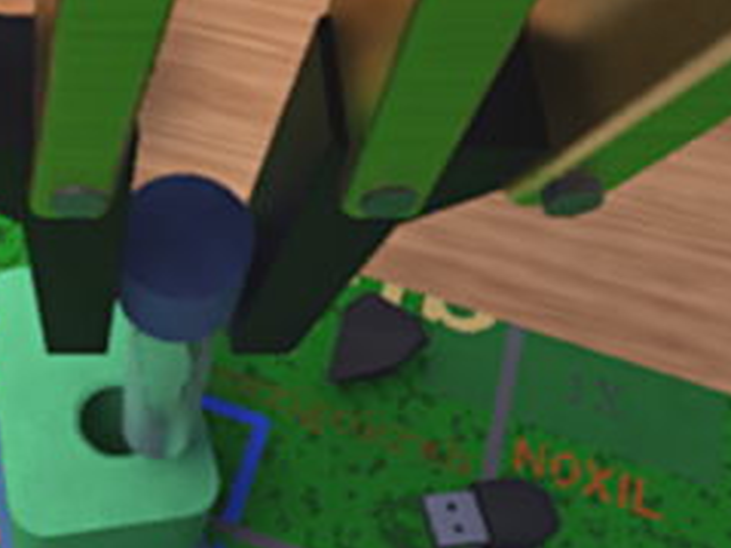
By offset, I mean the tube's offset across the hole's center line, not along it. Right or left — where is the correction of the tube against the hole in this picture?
Left

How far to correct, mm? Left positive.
8 mm

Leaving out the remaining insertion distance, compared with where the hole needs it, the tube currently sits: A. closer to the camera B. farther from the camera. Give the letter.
A

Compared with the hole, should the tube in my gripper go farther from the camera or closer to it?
It should go farther from the camera.

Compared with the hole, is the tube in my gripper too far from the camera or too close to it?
It's too close to the camera.

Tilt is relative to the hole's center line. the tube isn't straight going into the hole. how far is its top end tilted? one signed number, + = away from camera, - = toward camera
-11°

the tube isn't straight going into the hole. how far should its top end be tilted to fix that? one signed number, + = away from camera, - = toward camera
+11°

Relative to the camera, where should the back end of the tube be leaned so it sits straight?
Away from the camera
